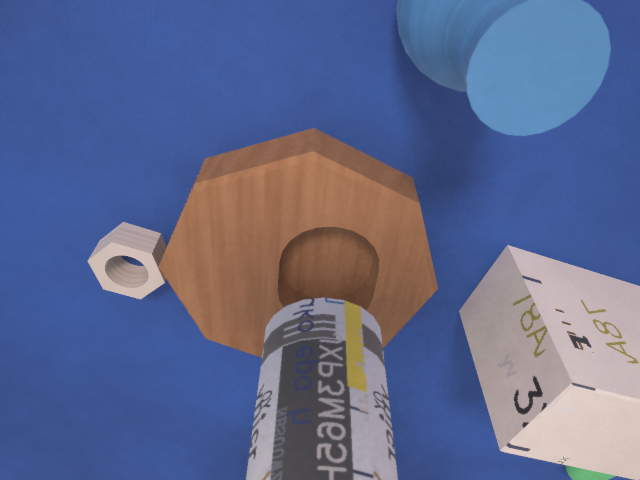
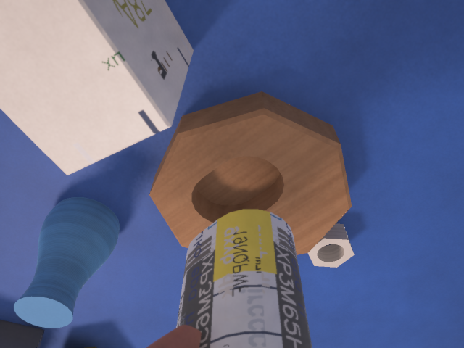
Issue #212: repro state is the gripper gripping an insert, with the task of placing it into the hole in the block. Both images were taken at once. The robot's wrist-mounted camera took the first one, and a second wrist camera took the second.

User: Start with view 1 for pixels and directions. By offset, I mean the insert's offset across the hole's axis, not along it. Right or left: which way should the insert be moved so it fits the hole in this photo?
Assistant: right
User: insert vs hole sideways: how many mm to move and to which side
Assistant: 1.1 mm, right
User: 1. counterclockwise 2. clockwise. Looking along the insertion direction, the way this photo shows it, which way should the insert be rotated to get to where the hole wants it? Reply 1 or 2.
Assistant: 2
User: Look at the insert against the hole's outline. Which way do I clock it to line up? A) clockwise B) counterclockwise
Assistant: A
